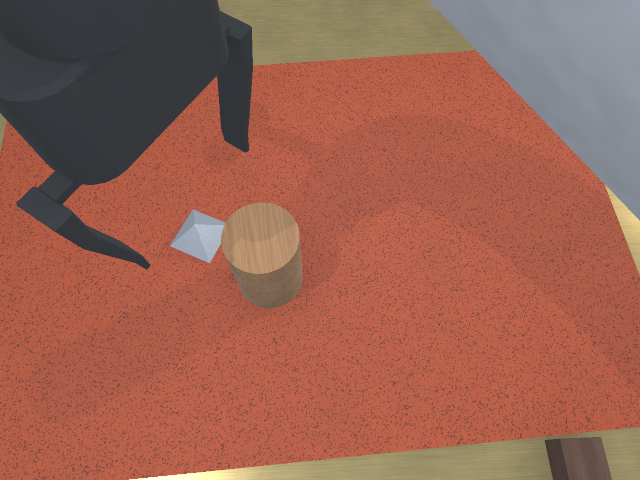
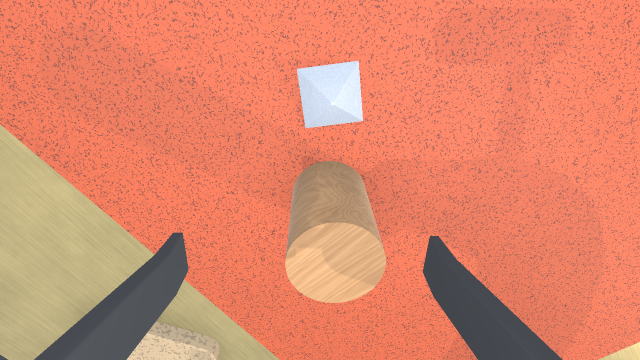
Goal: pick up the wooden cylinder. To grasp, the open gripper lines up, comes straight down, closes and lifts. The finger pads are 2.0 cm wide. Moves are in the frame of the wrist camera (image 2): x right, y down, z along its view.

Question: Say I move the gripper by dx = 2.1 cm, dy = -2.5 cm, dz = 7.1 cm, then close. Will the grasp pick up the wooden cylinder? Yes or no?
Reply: No

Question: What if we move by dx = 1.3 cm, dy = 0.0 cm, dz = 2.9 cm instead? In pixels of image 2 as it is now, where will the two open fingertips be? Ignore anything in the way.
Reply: [233, 240] and [434, 242]

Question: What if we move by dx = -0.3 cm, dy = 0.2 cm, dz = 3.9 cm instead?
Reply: [208, 241] and [399, 243]
